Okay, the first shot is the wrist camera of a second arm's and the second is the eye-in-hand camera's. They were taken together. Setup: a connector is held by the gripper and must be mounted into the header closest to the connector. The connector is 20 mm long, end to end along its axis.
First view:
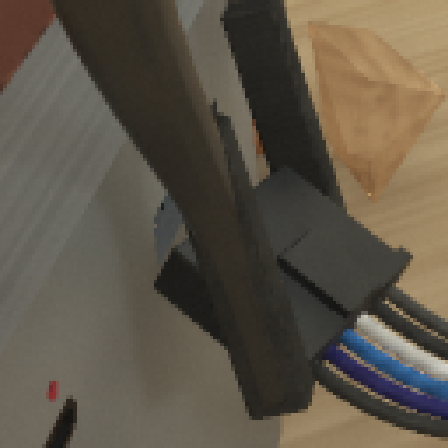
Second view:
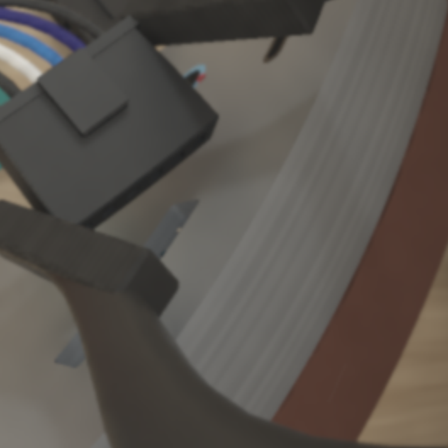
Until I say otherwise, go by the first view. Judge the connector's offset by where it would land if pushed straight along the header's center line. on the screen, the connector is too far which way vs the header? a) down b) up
a
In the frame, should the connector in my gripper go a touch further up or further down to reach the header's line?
up
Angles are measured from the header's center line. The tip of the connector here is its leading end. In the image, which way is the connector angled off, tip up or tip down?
Tip up
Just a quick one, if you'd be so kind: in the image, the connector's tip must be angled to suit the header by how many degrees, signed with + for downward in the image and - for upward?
+33°
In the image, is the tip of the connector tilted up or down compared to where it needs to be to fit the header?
up
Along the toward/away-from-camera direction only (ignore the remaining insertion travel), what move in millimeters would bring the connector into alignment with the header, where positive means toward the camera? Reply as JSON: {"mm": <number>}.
{"mm": -9}
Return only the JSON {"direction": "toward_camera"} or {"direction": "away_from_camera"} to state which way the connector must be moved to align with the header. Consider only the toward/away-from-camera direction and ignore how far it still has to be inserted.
{"direction": "away_from_camera"}
